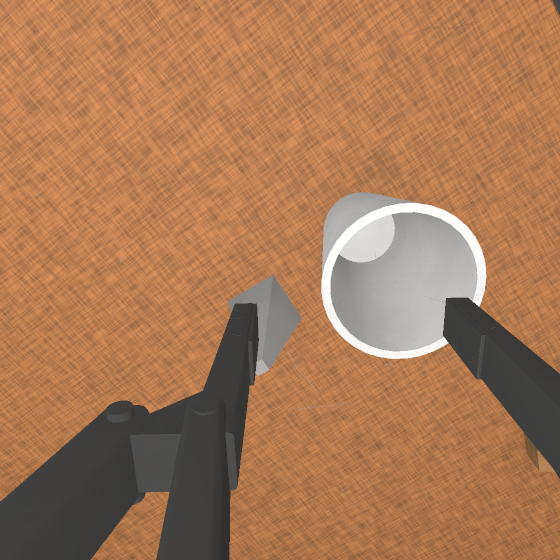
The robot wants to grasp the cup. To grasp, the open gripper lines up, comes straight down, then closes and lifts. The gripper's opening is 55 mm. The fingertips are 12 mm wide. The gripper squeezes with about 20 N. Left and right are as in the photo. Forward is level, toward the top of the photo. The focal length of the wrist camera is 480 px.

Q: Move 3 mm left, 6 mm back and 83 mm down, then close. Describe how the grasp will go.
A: It's held firmly, and lifts cleanly.

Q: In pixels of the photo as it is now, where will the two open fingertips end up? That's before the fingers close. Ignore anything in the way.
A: (258, 263) and (377, 260)

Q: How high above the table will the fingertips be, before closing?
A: 74 mm
